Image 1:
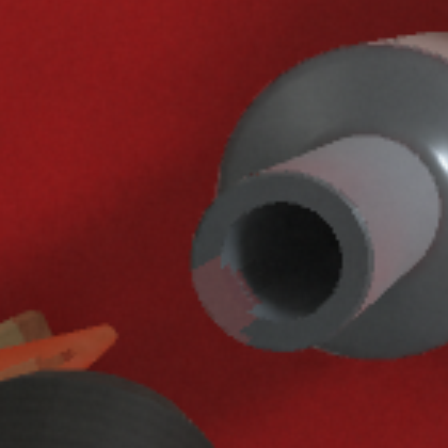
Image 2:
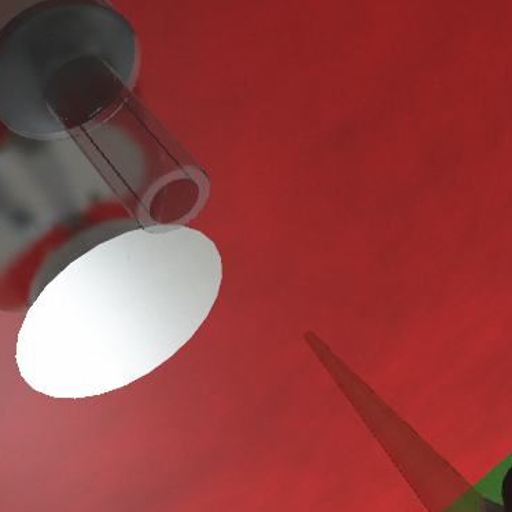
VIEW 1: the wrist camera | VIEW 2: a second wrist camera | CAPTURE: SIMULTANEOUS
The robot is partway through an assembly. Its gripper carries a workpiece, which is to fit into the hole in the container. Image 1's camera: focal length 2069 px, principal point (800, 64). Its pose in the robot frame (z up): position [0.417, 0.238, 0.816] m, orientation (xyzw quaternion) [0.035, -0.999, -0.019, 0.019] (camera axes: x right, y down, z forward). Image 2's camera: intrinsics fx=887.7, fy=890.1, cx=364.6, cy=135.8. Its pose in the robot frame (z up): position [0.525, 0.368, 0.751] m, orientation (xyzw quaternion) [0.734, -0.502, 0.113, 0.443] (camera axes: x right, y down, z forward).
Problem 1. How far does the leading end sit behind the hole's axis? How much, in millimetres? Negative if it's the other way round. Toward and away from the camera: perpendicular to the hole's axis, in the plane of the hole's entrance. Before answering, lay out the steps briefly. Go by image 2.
Image 2: leading end at (307, 333), hole at (174, 201)
Image 1: leading end at (104, 336), hole at (281, 261)
Let g be the gap along the axis, d the offset away from image 2's camera, and s the offset to the right in image 2
s ≈ 2.6 mm
In image 2 it looks 29.3 mm out along the axis: 0.75 g + 0.66 d - 0.01 s = 29.3
In image 1 it looks 11.9 mm out along the axis: 0.24 g - 0.91 d + 0.33 s = 11.9
Solving: g = 40.4 mm, d = -1.5 mm
So: -1.5
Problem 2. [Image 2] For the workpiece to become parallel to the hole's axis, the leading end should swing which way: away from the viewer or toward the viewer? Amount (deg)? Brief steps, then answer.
Leading end at (307, 333)
30 mm back along its center line: (433, 479)
If it were straight, that would be at (431, 479)
The difference has a component of 1.3 px away from the viewer
At about 2.34 px/mm, that's 1.3 / 2.34 = 0.6 mm
Its back end leans asin(0.6 / 30) = 1° that way, so its leading end points toward the viewer
So: 1 degree away
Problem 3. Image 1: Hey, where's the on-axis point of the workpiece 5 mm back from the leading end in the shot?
(81, 348)
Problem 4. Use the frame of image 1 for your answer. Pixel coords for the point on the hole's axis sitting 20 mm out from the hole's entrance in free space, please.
(224, 297)
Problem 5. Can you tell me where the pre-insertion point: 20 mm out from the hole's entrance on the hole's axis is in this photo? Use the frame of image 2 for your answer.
(231, 269)
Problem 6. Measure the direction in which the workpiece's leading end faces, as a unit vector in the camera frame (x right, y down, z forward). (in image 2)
[-0.62, -0.55, 0.57]
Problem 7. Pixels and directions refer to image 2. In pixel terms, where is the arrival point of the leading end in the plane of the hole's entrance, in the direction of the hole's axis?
(182, 188)
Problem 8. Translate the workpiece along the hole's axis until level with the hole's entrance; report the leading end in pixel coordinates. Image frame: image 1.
(246, 255)
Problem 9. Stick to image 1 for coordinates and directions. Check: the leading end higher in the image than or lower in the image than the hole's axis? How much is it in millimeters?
0.5 mm higher
